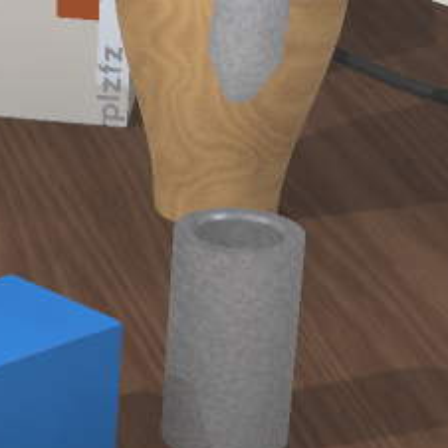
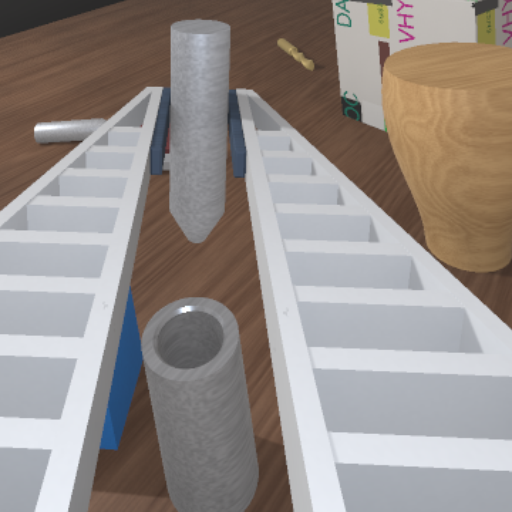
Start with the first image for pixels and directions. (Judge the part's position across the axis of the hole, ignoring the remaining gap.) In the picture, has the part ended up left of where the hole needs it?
Yes

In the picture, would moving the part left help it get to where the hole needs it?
No

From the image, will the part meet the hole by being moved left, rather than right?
No

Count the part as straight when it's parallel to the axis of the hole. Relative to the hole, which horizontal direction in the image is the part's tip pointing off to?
Left

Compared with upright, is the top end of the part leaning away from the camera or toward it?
away

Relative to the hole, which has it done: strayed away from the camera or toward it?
away

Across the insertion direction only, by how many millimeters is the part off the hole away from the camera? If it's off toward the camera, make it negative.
+7.2 mm

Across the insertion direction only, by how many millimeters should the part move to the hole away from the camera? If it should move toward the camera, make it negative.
-7.2 mm
